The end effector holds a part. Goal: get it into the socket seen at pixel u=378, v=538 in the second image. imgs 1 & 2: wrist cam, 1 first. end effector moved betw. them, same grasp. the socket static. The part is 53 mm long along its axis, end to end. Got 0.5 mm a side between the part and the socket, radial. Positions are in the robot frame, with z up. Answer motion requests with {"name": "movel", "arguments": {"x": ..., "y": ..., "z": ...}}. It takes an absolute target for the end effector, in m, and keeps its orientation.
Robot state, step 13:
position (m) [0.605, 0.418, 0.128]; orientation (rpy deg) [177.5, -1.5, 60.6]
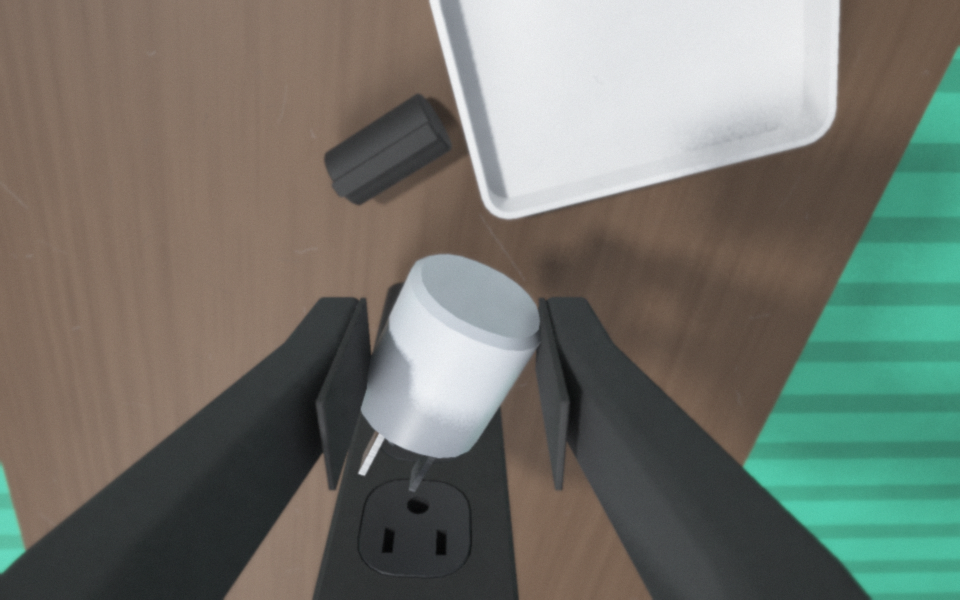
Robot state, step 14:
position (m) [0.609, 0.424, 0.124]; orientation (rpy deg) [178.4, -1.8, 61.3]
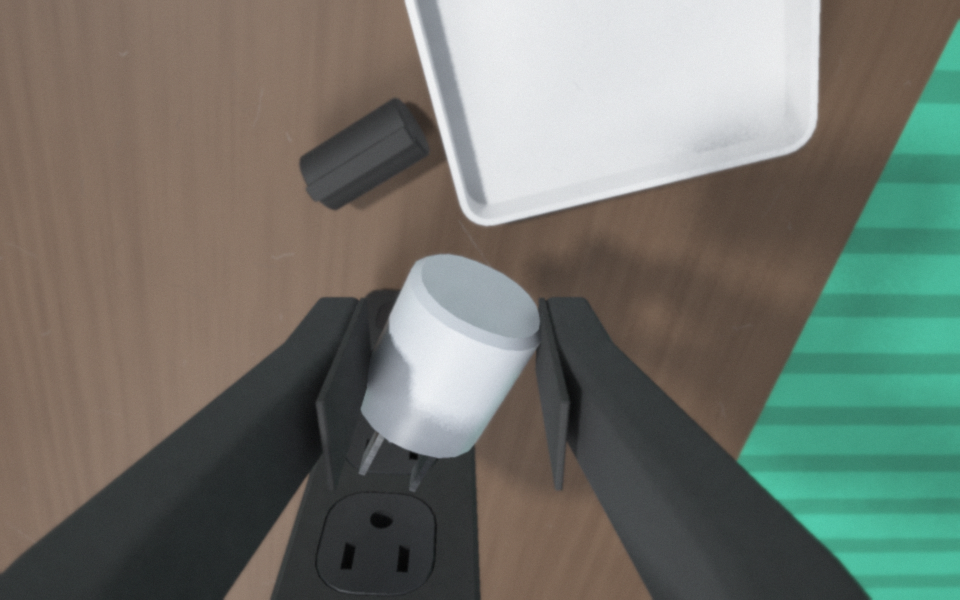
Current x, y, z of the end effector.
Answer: [0.609, 0.424, 0.124]

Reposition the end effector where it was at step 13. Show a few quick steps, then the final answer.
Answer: Now at [0.609, 0.424, 0.124]
Move by [-0.004, -0.006, 0.004]
x: 0.609 - 0.004 = 0.605
y: 0.424 - 0.006 = 0.418
z: 0.124 + 0.004 = 0.128
So: {"name": "movel", "arguments": {"x": 0.605, "y": 0.418, "z": 0.128}}

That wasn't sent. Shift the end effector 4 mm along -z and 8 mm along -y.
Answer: {"name": "movel", "arguments": {"x": 0.609, "y": 0.416, "z": 0.120}}
